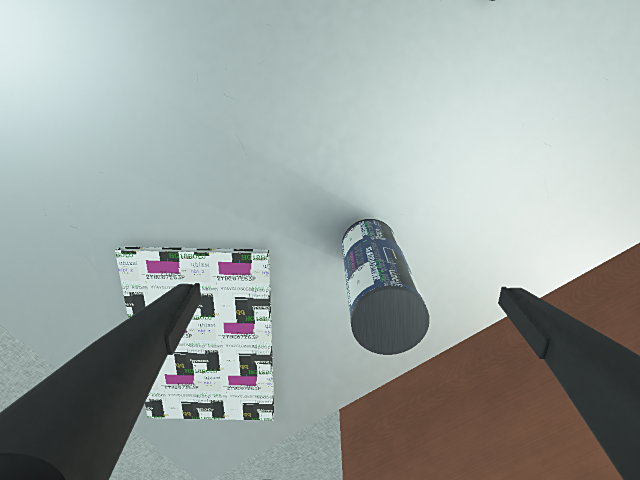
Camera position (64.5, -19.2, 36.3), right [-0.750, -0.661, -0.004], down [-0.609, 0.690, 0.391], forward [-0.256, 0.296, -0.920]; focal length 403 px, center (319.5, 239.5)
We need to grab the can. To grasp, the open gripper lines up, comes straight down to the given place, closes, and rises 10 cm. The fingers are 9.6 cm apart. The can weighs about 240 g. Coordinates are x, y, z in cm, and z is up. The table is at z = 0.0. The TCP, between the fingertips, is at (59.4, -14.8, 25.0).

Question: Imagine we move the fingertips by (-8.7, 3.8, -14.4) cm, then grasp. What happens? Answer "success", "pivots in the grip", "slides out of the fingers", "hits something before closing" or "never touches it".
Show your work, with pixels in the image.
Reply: Open fingertips: (323, 294) and (454, 296)
Their height above the table: 10.6 cm
Way in: clear.
The fingers overlap it by 2.8 cm from their tips.
Width at the pads: 5.2 cm
Once gripped, the pads press on it about 10° from head-on.
Weight: about 240 g
Center of mass: (377, 276), 0.6 cm horizontally from the middle of where it's gripped
The pads can hold that.
Answer: success
